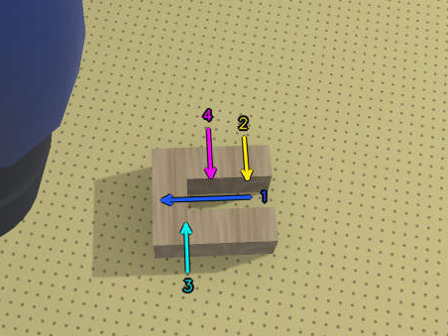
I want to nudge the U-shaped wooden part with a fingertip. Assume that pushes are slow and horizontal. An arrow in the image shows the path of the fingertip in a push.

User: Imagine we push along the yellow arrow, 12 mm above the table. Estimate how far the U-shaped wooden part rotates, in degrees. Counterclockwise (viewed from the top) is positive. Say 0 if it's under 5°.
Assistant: -22
